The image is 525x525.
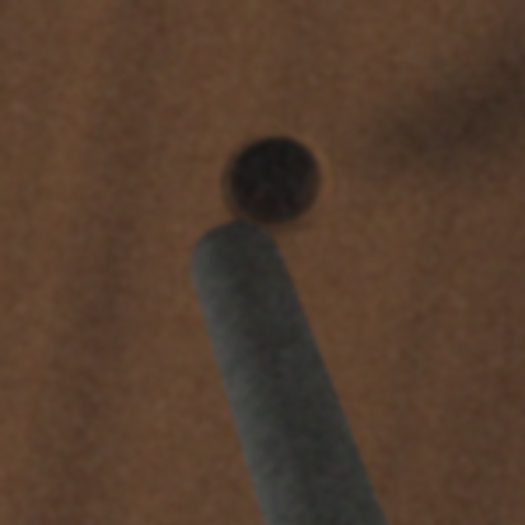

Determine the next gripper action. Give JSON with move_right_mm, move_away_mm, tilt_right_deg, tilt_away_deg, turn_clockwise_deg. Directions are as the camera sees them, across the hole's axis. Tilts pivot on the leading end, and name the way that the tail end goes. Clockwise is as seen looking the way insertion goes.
{"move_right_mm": 2.8, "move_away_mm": -1.0, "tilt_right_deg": -3, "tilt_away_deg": -1, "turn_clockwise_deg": 0}
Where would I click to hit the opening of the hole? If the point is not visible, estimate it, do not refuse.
(277, 183)
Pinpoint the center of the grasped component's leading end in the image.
(236, 264)
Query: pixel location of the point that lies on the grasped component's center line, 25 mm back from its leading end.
(310, 481)
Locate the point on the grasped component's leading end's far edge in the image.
(246, 307)
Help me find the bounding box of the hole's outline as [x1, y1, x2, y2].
[231, 138, 323, 226]
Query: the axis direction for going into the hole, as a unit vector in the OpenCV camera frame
[0.00, -0.24, 0.97]
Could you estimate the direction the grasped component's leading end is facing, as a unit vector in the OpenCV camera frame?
[-0.05, -0.24, 0.97]
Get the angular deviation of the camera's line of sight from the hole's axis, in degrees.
18°
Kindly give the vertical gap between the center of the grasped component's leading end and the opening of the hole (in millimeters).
7.7 mm
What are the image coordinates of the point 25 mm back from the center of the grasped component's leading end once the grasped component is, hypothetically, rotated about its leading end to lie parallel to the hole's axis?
(278, 476)
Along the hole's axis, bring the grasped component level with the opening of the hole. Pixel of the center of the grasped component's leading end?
(226, 214)
